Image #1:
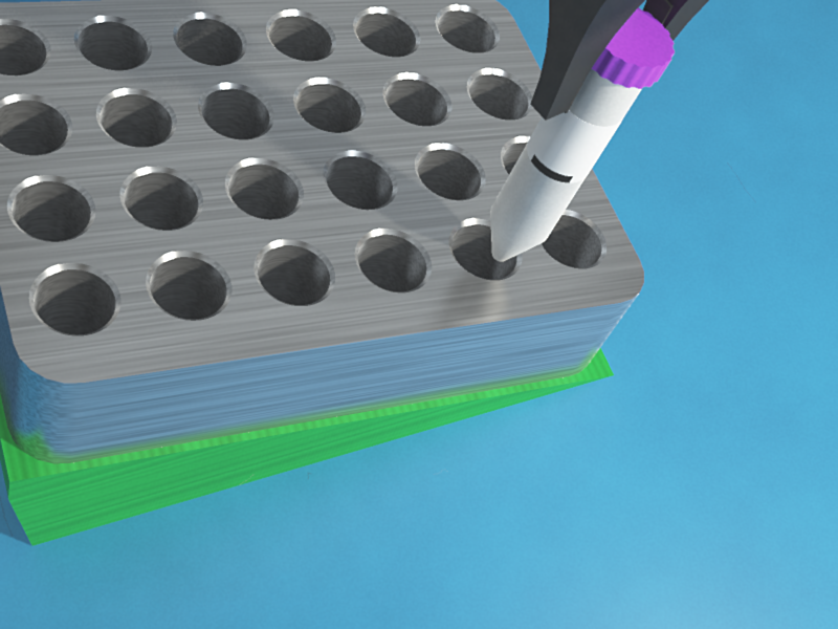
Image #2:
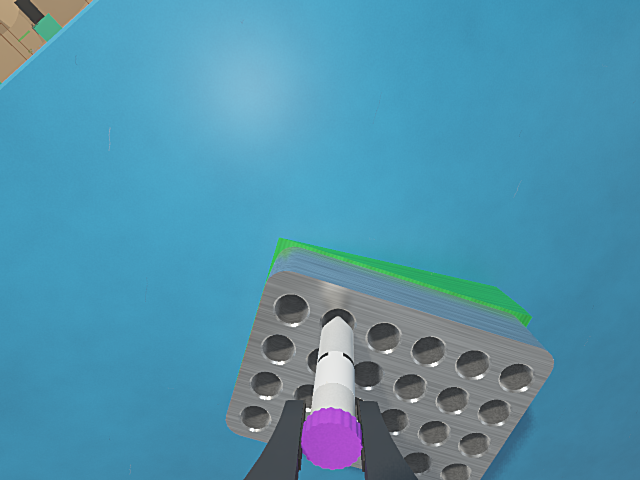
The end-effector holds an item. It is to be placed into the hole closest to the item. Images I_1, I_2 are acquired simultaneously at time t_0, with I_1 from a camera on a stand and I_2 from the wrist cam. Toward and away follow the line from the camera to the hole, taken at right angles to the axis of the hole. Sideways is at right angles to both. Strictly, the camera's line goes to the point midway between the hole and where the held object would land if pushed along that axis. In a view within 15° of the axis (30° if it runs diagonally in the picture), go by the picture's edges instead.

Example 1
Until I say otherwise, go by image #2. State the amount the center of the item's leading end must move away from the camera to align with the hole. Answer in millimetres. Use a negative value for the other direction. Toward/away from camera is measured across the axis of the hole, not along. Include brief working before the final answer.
Image #2: tip at (338, 319), hole at (338, 324)
Image #1: tip at (499, 255), hole at (485, 249)
Let g be the gap along the axis, d the offset away from image #2's camera, and s the offset to the right in image #2
s ≈ 0.0 mm
In image #2 it looks -2.3 mm out along the axis: 0.53 g + 0.85 d = -2.3
In image #1 it looks 3.8 mm across the axis (right is positive): -0.89 d - 0.45 s = 3.8
Solving: g = 2.5 mm, d = -4.3 mm
So: 4.3
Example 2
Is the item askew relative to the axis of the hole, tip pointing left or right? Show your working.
Tip at (338, 319)
50 mm back along its center line: (334, 388)
If it were straight, that would be at (339, 389)
The difference has a component of 4.8 px left
At about 2.6 px/mm, that's 4.8 / 2.6 = 1.8 mm
Its back end leans asin(1.8 / 50) = 2° that way, so its tip points right
So: right
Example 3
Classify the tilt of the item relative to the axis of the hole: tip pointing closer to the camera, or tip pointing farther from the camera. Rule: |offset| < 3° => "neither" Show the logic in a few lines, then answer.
If it were straight, the item would be seen about 32° from end-on
It's seen about 31° from end-on
Its back end leans 32 - 31 = 1° closer to the camera, so its tip points farther from the camera
So: neither
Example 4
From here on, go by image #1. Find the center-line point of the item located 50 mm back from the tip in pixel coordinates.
(580, 119)
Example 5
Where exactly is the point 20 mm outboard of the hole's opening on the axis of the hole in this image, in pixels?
(512, 199)
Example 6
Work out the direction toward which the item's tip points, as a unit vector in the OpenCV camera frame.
[-0.32, 0.57, 0.76]
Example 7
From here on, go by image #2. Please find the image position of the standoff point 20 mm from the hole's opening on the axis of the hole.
(338, 347)
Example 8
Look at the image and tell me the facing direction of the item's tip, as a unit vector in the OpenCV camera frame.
[0.08, -0.31, 0.95]
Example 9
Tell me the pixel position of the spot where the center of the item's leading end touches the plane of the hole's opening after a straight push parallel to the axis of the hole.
(338, 317)
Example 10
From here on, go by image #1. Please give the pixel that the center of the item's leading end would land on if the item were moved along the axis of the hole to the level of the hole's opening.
(496, 261)
